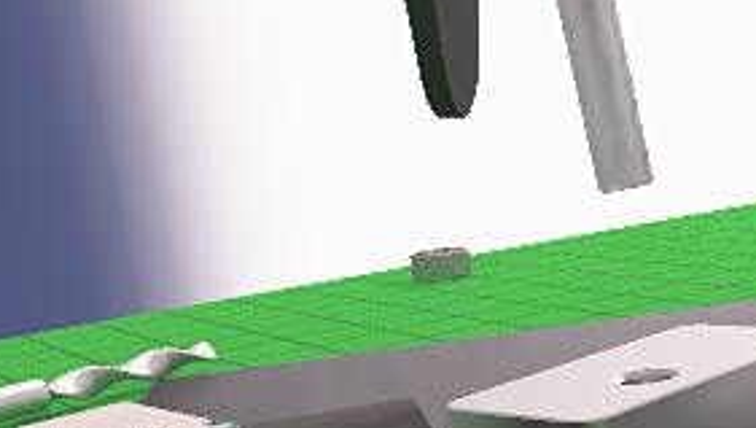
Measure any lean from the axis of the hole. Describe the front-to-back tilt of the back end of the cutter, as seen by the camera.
Leaning away from the camera
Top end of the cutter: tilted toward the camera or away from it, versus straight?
Away
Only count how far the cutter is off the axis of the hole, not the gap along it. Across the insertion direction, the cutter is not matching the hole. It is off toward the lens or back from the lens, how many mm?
Toward the lens, 3.6 mm.
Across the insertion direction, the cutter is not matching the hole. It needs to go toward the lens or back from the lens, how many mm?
Back from the lens, 3.6 mm.
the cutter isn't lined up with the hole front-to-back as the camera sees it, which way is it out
forward, toward the camera
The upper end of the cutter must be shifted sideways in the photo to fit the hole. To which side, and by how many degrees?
Right, 6°
